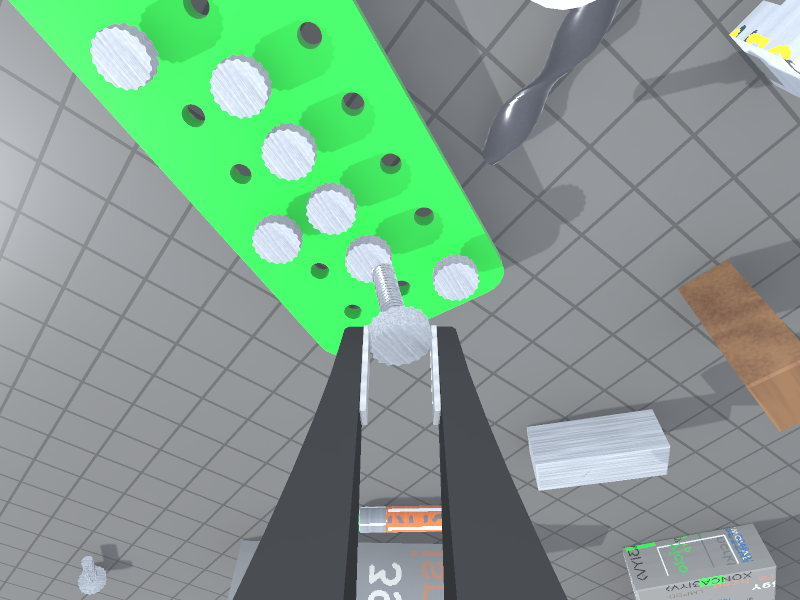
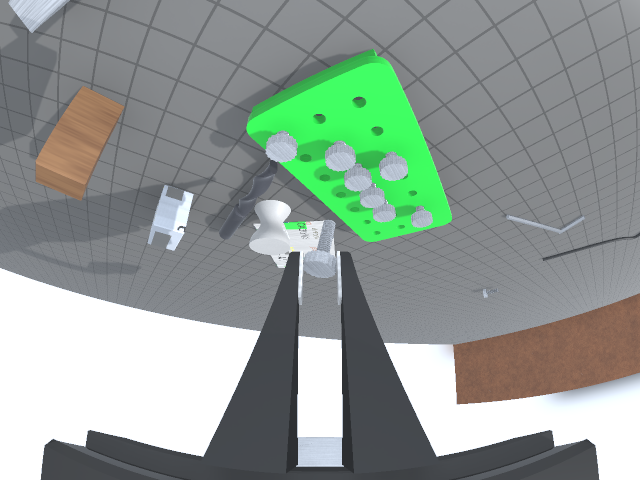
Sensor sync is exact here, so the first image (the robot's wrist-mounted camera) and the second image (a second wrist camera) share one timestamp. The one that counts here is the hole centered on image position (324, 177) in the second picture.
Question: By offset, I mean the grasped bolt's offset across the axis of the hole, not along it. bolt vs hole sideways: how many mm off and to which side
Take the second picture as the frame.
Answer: 2 mm, right
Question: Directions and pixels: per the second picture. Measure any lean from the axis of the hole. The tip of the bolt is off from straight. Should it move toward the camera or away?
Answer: toward
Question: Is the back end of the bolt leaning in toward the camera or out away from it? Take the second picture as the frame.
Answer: toward
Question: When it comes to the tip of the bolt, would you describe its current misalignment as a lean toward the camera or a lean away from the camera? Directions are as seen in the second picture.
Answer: Away
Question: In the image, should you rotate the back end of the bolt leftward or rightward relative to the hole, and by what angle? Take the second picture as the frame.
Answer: Rightward, 11.2°
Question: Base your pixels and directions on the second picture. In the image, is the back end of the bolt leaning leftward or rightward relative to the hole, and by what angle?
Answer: Leftward, 11.2°
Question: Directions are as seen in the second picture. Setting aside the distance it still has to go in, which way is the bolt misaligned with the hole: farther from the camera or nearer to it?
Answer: Nearer
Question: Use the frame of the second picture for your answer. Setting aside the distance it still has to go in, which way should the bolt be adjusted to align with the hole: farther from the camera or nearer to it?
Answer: Farther
